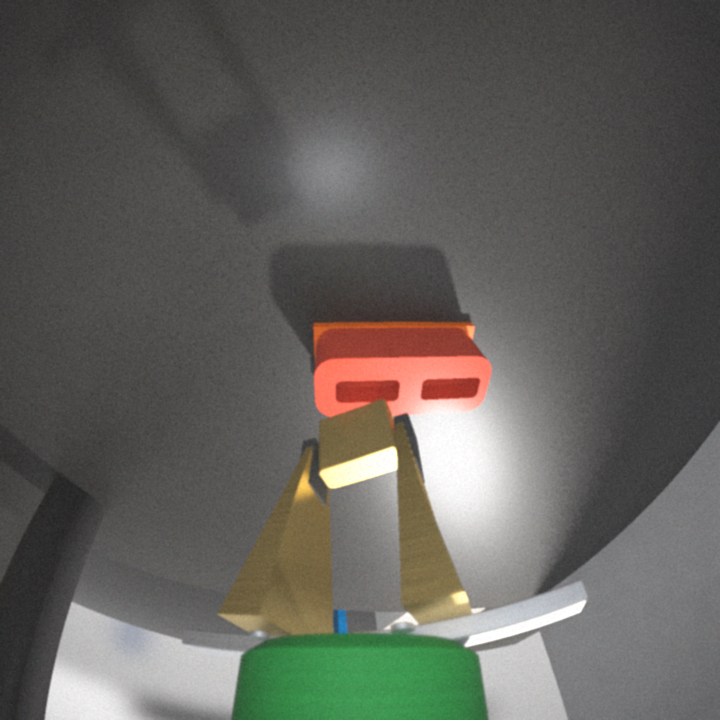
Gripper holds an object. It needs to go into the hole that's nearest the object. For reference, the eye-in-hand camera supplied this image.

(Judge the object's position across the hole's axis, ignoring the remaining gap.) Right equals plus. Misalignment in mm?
-7.6 mm
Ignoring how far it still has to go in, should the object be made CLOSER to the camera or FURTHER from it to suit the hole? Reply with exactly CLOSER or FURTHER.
FURTHER
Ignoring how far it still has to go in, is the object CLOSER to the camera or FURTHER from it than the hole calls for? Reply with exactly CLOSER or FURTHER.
CLOSER
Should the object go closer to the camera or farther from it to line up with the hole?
Farther
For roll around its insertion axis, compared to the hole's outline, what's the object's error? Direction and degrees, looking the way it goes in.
Counterclockwise 21.5°
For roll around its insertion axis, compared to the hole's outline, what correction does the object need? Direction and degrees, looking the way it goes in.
Clockwise 21.5°
